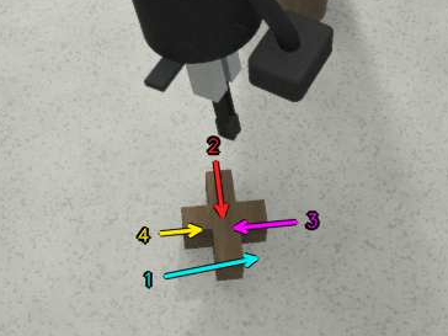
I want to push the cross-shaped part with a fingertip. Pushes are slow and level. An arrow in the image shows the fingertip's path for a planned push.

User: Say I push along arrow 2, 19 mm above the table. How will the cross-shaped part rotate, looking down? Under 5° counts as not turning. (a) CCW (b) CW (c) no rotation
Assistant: c
